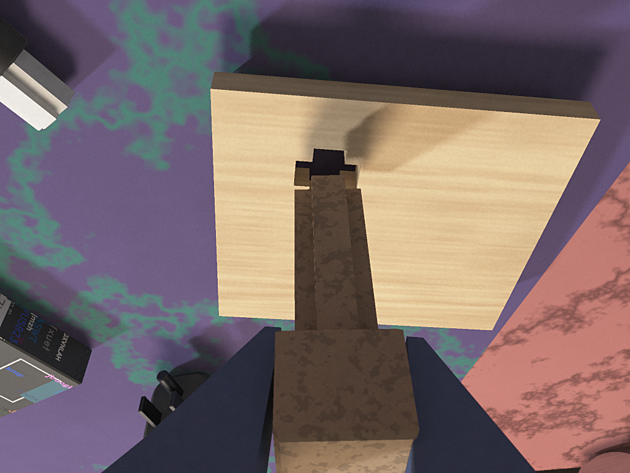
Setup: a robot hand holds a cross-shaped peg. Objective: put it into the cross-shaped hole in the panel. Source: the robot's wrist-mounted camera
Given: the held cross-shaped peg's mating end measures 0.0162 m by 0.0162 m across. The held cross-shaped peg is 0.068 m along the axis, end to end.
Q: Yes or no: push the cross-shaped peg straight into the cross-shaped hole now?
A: No. Twist the cross-shaped peg 5° clockwise, as seen from its tail end. Then guide it straight in.
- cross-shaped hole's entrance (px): (326, 175)
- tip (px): (327, 201)
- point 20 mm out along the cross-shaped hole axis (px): (328, 230)
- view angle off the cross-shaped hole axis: 39°
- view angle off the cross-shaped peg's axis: 41°
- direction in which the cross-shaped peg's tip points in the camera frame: [-0.03, -0.70, 0.71]
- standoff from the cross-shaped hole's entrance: 10 mm
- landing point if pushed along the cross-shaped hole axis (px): (326, 176)
